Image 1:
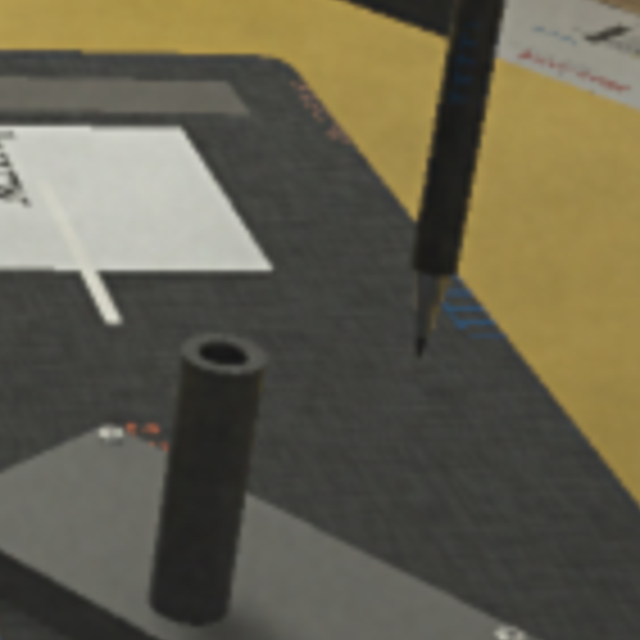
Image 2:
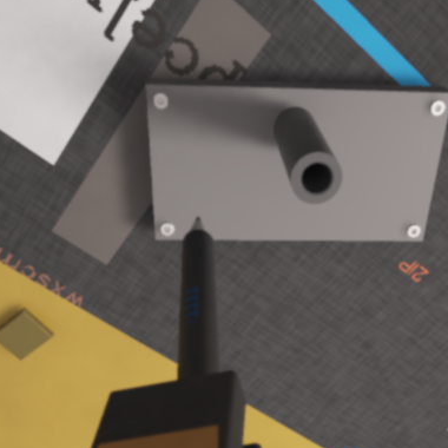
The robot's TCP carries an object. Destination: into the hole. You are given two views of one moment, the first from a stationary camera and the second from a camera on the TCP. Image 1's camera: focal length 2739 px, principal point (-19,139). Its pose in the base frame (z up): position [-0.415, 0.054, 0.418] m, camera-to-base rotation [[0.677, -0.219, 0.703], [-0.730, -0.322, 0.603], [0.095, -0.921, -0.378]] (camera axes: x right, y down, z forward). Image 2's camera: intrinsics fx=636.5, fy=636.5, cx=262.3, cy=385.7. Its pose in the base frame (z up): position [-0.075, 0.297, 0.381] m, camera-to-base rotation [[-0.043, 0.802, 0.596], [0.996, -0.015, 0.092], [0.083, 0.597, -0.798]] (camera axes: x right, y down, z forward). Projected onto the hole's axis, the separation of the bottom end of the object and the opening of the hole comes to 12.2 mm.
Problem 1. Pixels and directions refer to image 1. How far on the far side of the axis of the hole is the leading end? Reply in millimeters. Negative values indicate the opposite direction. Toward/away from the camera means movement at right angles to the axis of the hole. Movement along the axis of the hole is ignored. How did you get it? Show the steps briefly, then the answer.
Image 1: leading end at (417,358), hole at (224,353)
Image 2: leading end at (198,217), hole at (316,178)
Let g be the gap along the axis, d the offset away from image 1's camera, and s the offset to the right in image 1
s ≈ 37.3 mm
In image 1 it looks 4.5 mm out along the axis: 0.9 g + 0.44 d - 0.02 s = 4.5
In image 2 it looks -5.9 mm out along the axis: 0.36 g + 0.93 d + 0.06 s = -5.9
Solving: g = 12.5 mm, d = -13.6 mm
Answer: -13.6
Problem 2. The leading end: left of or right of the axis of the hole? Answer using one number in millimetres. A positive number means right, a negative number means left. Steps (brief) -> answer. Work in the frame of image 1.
Leading end at (417,358), hole at (224,353)
Gap along the axis ≈ 12.2 mm
Pushed straight in, it lands at (408,414)
Its miss has a component of 191.2 px right
Scale that way ≈ 5.13 px/mm
Offset = 191.2 / 5.13 = 37.3 mm
Answer: 37.3
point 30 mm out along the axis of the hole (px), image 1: (243,217)
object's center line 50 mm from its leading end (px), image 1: (459,119)
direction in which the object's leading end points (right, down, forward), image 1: [-0.09, 0.92, 0.38]
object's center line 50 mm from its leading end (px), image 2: (198,294)
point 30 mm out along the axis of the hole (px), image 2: (332,213)
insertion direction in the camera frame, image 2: [-0.08, -0.60, 0.80]
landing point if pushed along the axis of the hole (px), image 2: (198,203)
